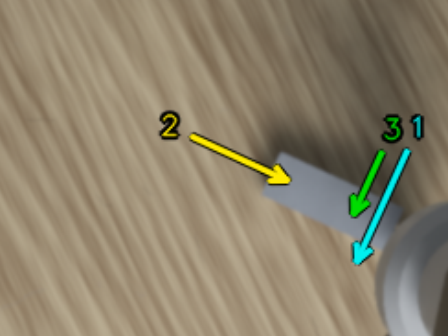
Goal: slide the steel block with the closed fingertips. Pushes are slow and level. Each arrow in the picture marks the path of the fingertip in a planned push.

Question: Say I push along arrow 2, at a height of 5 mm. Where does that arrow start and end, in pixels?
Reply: From (192, 136) to (286, 180)

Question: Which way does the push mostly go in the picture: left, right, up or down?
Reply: right

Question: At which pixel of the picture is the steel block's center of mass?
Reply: (331, 201)

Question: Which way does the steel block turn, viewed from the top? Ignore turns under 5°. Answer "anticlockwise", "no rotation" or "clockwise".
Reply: no rotation
